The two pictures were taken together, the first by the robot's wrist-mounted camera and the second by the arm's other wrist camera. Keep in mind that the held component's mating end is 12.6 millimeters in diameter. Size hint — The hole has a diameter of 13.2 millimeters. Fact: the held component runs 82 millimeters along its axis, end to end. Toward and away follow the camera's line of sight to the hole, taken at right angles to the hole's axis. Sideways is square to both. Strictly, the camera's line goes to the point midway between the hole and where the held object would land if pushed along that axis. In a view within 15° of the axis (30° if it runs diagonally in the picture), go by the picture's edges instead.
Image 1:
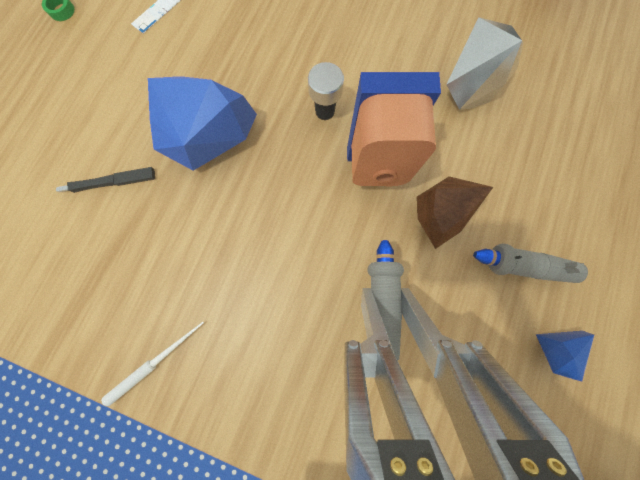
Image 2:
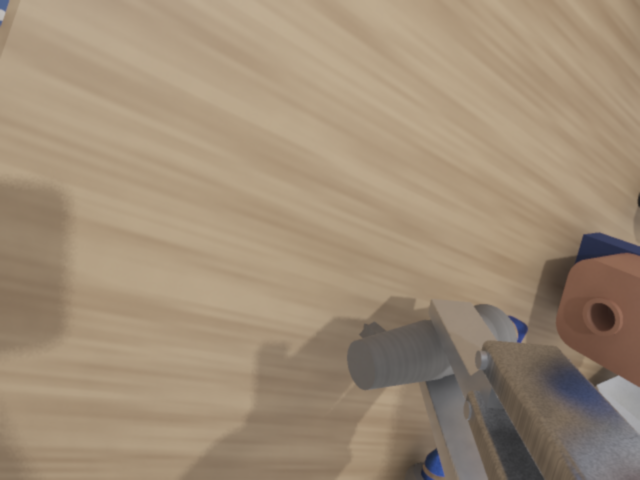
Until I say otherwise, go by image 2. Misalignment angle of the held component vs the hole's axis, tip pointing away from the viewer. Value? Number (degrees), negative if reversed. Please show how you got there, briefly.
Tip at (522, 328)
50 mm back along its center line: (432, 348)
If it were straight, that would be at (431, 351)
The difference has a component of 1.3 px toward the viewer
At about 1.74 px/mm, that's 1.3 / 1.74 = 0.7 mm
Its tail end leans asin(0.7 / 50) = 1° that way, so its tip points away from the viewer
So: +1
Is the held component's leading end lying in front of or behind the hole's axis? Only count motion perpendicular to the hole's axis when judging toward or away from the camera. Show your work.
Image 2: tip at (522, 328), hole at (600, 317)
Image 1: tip at (384, 240), hole at (385, 177)
Let g be the gap along the axis, d the offset away from image 2's camera, and s the offset downward in image 2
s ≈ -4.0 mm
In image 2 it looks 28.9 mm out along the axis: 0.55 g + 0.83 d + 0.01 s = 28.9
In image 1 it looks 45.3 mm out along the axis: 0.92 g + 0.36 d - 0.18 s = 45.3
Solving: g = 47.0 mm, d = 3.7 mm
So: Behind
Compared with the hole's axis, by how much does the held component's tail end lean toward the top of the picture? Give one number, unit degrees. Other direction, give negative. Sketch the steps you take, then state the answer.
Tip at (522, 328)
50 mm back along its center line: (432, 348)
If it were straight, that would be at (431, 351)
The difference has a component of 2.3 px toward the top of the picture
At about 2.82 px/mm, that's 2.3 / 2.82 = 0.8 mm
Its tail end leans asin(0.8 / 50) = 1° that way, so its tip points toward the bottom of the picture
So: +1
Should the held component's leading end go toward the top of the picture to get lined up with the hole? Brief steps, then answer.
Tip at (522, 328), hole at (600, 317)
Gap along the axis ≈ 47.3 mm
Pushed straight in, it lands at (590, 310)
Its miss has a component of 9.0 px toward the top of the picture
Scale that way ≈ 2.28 px/mm
Offset = 9.0 / 2.28 = 3.9 mm
So: No
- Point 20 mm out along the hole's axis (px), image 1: (386, 203)
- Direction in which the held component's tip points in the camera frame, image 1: [0.02, -0.98, 0.17]
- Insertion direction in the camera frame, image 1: [0.00, -0.99, 0.17]
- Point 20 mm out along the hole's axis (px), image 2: (573, 324)
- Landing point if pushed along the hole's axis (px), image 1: (382, 180)
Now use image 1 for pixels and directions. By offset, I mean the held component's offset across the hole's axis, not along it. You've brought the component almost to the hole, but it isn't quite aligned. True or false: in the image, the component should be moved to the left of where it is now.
False
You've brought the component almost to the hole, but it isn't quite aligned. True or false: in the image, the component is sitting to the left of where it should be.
True
